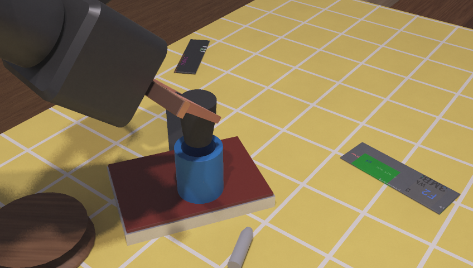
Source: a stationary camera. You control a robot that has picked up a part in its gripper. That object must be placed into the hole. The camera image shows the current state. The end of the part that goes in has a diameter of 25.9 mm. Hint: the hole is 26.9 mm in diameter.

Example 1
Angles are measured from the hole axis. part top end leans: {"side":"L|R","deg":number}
{"side":"R","deg":2}
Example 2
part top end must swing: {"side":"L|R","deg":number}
{"side":"L","deg":2}
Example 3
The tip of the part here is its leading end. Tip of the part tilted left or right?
Left
